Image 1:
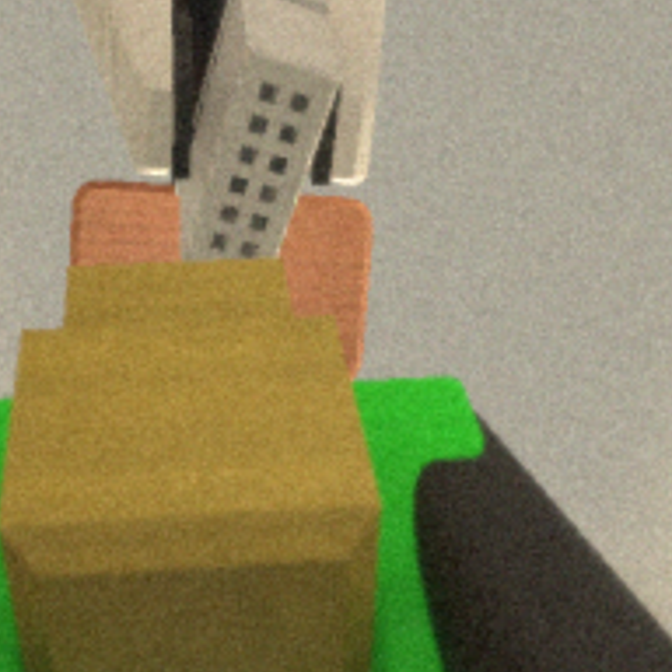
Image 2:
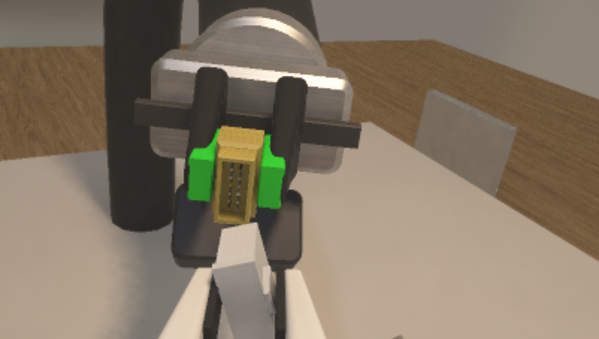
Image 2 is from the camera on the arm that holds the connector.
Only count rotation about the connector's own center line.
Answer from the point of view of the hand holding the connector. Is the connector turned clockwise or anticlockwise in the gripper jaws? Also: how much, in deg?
14° anticlockwise

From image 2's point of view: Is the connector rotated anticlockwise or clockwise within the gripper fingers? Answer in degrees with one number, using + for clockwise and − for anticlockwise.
-14

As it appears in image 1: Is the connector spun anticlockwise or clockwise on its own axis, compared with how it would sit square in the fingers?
clockwise

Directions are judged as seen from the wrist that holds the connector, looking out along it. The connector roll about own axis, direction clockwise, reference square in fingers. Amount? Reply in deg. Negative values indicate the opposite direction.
-14
